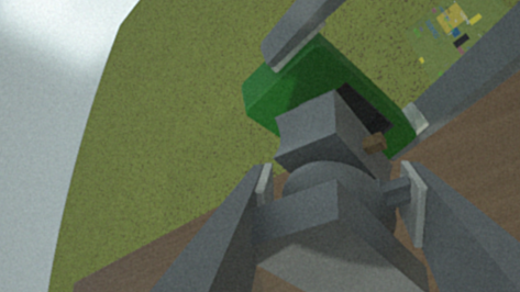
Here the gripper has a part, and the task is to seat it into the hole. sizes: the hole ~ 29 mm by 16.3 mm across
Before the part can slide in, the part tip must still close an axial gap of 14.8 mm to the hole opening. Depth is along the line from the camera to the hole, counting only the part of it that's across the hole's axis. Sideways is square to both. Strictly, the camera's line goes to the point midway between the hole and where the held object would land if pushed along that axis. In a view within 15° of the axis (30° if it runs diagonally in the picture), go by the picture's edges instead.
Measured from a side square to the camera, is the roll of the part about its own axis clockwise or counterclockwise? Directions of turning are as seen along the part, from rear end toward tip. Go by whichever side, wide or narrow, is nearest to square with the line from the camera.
Counterclockwise

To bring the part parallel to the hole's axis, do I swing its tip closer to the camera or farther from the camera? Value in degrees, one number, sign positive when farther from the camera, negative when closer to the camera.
5

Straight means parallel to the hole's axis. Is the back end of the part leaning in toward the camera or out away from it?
away

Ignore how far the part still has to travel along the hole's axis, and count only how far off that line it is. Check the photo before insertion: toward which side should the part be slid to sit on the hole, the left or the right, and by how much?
The right, 5 mm

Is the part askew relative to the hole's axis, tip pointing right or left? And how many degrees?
Right, 15°

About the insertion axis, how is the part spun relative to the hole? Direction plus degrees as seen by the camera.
CW 9°

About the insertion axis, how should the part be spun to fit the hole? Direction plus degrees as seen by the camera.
CCW 9°

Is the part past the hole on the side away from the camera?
No

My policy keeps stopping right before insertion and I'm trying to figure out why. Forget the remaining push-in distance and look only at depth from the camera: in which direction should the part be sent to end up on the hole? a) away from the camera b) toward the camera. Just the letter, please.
a

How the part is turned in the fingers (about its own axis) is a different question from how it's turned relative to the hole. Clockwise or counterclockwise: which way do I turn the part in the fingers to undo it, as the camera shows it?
clockwise

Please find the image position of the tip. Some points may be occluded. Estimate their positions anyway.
[336, 119]

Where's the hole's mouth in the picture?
[353, 120]

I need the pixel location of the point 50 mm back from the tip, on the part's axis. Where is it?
[344, 265]

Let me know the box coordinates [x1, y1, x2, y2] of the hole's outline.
[311, 84, 392, 151]

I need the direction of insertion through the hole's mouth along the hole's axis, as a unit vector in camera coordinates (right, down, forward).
[-0.23, -0.68, 0.70]

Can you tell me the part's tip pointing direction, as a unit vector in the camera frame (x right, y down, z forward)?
[-0.01, -0.81, 0.58]

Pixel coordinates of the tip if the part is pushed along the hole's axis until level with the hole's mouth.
[325, 94]

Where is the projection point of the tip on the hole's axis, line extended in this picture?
[366, 145]

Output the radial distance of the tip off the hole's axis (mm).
17 mm
